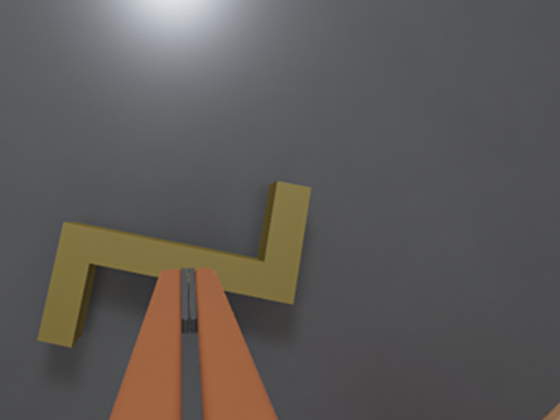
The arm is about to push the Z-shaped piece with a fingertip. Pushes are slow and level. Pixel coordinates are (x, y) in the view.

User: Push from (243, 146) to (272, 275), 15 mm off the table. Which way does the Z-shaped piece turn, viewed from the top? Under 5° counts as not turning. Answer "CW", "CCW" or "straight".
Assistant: CW
